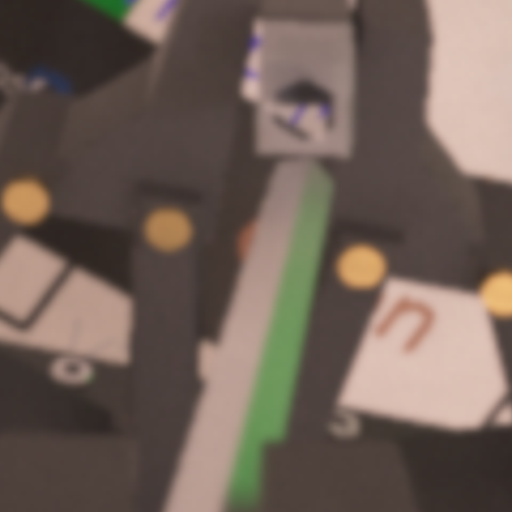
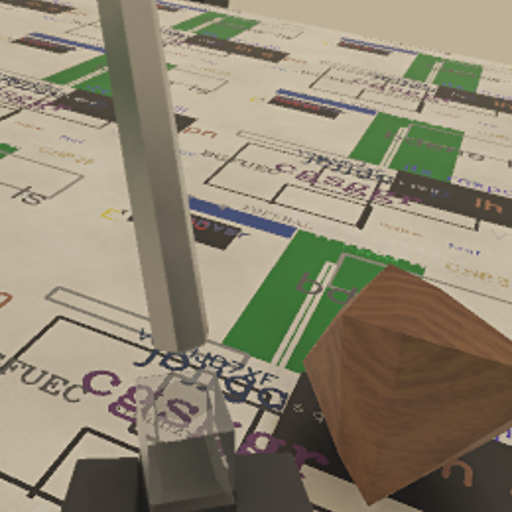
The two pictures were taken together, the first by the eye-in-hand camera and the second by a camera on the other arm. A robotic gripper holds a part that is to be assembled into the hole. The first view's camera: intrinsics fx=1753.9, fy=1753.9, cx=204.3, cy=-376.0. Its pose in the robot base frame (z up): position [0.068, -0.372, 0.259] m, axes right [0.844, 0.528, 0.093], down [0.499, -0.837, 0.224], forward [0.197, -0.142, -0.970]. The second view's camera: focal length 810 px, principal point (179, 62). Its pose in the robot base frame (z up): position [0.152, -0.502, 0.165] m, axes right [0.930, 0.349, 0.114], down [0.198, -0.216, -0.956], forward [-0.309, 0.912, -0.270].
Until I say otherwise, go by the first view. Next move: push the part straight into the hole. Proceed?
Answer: No. Swing the part's tail end 4° right and 15° away from the camera, pivoting on its tip. Roll it 17° counterclockwise, as seen from its tail end. Move the part 2.7 mm toward the camera. Then slide it straight in.
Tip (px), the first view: (301, 187)
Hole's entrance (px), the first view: (304, 109)
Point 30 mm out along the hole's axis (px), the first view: (307, 295)
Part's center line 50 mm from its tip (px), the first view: (240, 417)
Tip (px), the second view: (182, 342)
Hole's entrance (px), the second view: (182, 400)
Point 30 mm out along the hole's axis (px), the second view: (175, 144)
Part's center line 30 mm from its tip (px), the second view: (135, 51)
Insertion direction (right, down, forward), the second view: [0.02, 0.95, 0.30]
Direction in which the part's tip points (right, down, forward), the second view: [0.16, 0.99, 0.07]
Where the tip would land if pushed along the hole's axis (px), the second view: (184, 418)
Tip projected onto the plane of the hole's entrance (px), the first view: (300, 135)
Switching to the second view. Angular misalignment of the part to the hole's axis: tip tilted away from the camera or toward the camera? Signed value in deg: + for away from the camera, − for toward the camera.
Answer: -13
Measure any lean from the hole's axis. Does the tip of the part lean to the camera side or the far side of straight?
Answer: It leans to the camera side, by 13°.
